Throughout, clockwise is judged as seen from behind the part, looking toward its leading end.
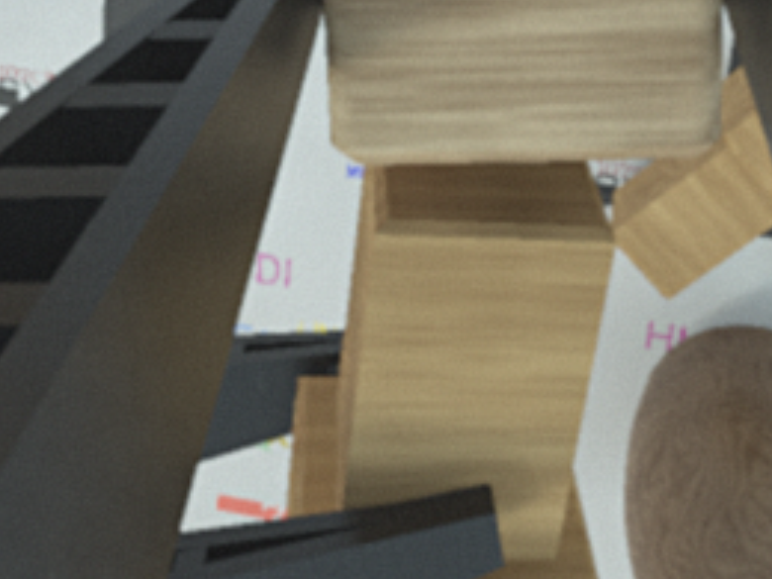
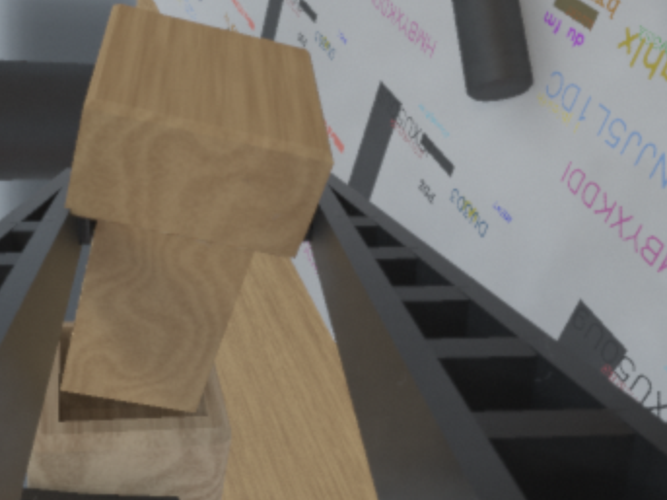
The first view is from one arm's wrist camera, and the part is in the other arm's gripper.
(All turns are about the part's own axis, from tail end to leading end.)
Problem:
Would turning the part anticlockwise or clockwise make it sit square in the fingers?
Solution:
anticlockwise
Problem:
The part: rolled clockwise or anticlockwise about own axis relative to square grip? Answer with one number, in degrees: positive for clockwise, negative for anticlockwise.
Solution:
2
